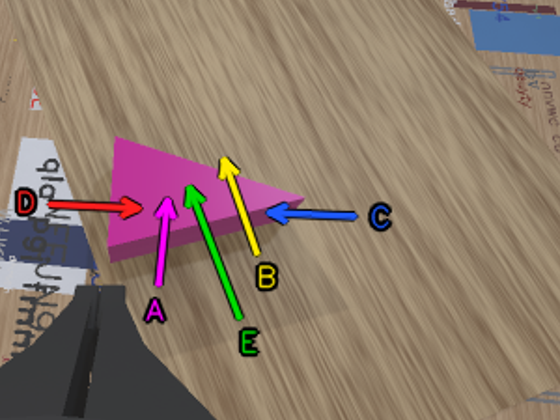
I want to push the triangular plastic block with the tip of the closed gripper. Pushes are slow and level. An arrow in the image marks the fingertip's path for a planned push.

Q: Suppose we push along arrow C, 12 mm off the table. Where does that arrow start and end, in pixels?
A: From (353, 216) to (270, 212)

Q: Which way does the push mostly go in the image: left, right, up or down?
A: left

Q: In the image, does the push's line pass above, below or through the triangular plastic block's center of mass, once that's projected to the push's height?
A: Through it

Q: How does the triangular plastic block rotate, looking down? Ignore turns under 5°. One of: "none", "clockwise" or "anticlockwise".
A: none
